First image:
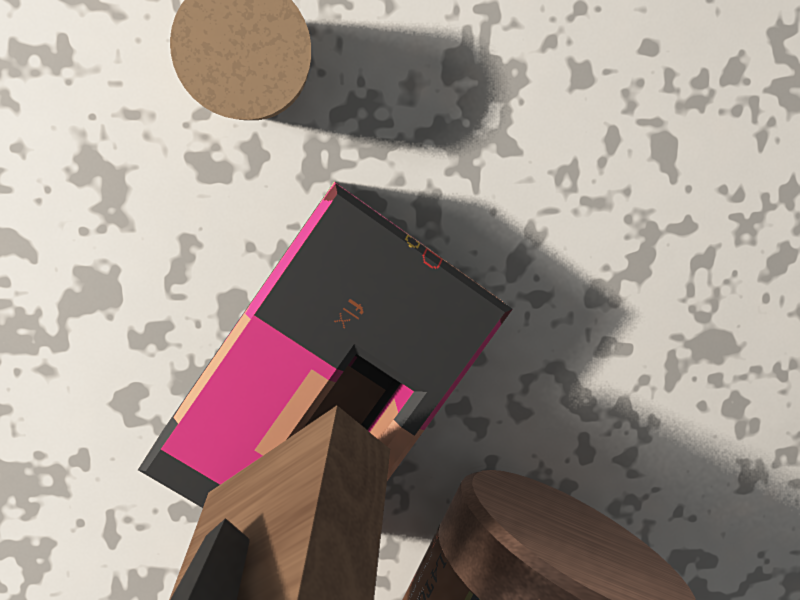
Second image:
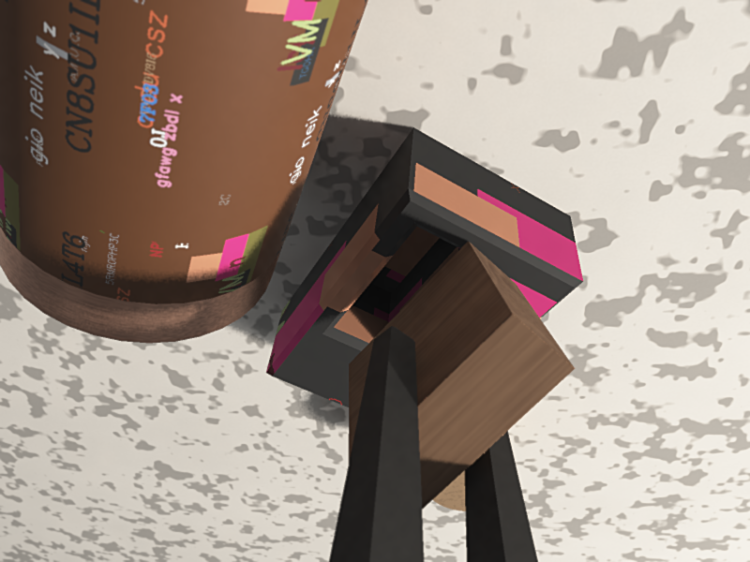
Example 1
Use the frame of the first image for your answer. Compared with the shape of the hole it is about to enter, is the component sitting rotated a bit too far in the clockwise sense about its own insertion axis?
Yes
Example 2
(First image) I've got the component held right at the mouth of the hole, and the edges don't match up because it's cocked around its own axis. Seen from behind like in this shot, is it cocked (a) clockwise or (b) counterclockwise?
a
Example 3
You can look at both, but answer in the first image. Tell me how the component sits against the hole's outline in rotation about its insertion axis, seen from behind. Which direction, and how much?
Clockwise, 12 degrees
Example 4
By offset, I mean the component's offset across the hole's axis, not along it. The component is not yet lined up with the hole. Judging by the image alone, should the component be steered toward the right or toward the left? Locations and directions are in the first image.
Toward the right
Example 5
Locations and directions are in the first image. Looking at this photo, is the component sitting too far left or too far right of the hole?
It's sitting too far left.
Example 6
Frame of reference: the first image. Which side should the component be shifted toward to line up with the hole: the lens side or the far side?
the lens side
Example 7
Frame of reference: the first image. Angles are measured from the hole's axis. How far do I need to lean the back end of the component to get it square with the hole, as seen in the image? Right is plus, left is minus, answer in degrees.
7°
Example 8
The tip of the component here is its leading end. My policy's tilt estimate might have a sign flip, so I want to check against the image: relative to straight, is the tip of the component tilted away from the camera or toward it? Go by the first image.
The tip is tilted toward the camera.
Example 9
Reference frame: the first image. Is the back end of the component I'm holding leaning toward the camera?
No.
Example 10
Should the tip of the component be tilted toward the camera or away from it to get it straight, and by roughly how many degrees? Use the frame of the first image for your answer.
Away from the camera, 24°
